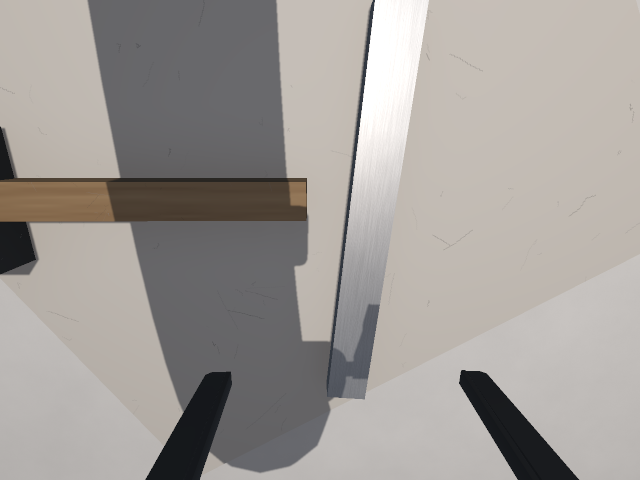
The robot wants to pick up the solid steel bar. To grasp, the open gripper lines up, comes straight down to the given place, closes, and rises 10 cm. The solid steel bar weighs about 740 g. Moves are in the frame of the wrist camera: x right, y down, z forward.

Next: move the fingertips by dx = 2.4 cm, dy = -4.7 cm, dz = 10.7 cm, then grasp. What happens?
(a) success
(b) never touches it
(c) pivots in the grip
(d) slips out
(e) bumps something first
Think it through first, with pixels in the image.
Open fingertips: [316, 229] and [423, 229]
Their height above the table: 0.7 cm
Way in: clear.
The fingers overlap it by 0.7 cm from their tips.
Width at the pads: 2.7 cm
Once gripped, the pads press on it about 5° from head-on.
Weight: about 740 g
Center of mass: [367, 229], 0.1 cm horizontally from the middle of where it's gripped
The pads can hold that.
Answer: a

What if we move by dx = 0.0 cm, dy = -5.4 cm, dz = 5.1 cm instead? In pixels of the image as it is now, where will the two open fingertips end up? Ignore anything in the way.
[263, 208] and [411, 209]

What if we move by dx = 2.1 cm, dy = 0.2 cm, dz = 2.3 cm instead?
[307, 357] and [489, 356]
